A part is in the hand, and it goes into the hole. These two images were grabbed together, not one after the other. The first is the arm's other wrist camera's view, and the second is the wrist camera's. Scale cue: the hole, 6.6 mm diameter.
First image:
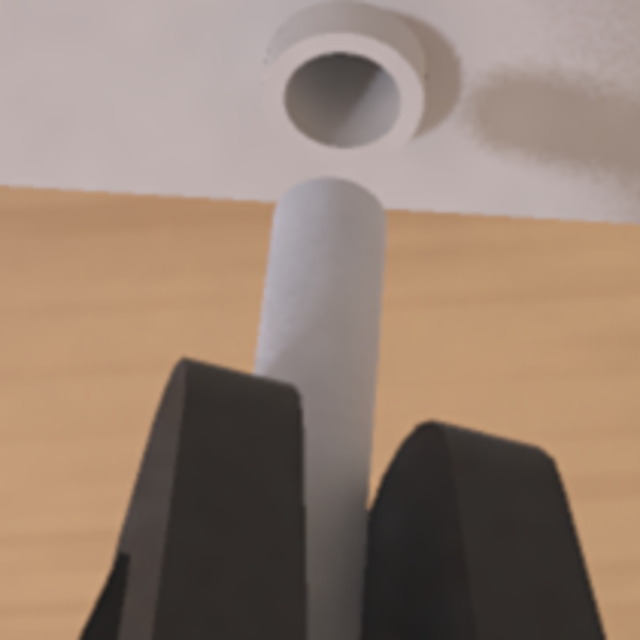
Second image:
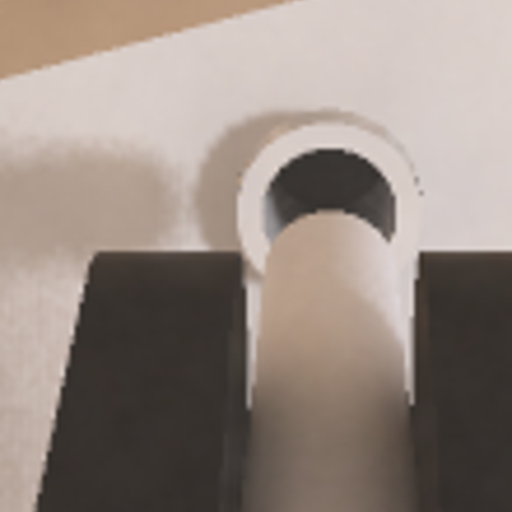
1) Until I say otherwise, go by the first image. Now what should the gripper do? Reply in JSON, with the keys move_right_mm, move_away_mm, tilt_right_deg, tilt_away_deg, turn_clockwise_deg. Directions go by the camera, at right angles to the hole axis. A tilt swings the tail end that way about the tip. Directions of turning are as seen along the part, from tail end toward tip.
{"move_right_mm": 0.0, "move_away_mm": 0.2, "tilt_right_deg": 0, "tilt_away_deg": 0, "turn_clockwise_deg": 0}
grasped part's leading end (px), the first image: (330,222)
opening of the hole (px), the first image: (342,101)
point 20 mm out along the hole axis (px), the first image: (315,351)
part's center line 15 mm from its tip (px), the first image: (310,430)
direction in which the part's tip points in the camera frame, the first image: [0.07, -0.74, 0.67]
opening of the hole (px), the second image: (329,214)
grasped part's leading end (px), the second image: (330,276)
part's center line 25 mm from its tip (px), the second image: (330,471)
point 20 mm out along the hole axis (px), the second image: (331,332)
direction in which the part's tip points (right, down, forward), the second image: [0.00, -0.31, 0.95]
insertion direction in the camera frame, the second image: [0.00, -0.30, 0.95]
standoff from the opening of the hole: 10.6 mm
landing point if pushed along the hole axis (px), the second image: (329,218)
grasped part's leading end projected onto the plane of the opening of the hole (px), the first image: (343,98)
